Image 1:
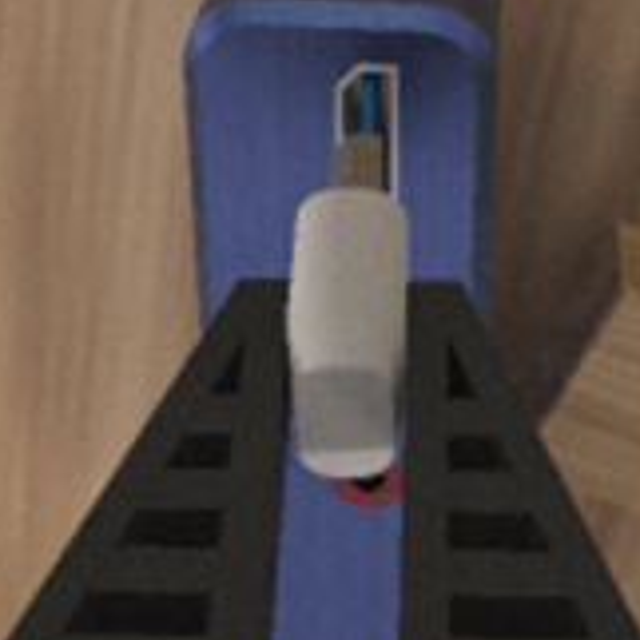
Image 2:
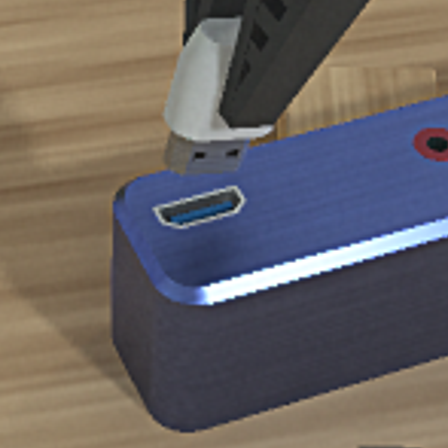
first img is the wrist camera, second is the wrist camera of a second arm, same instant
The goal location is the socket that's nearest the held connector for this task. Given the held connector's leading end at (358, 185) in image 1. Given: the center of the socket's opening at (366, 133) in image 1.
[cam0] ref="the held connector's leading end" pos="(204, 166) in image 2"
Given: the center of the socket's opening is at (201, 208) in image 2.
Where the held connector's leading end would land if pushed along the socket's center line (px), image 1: (368, 133)
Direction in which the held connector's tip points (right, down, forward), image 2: [-0.18, 0.78, 0.59]
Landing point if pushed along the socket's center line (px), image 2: (201, 208)
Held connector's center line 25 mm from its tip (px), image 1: (345, 401)
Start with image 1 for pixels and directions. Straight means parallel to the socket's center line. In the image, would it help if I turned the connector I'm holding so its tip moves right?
Yes
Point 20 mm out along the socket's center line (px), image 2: (207, 123)
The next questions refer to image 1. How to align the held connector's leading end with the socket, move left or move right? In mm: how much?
0 mm
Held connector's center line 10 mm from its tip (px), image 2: (218, 118)
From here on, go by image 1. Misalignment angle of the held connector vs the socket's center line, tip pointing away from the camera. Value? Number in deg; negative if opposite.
-13
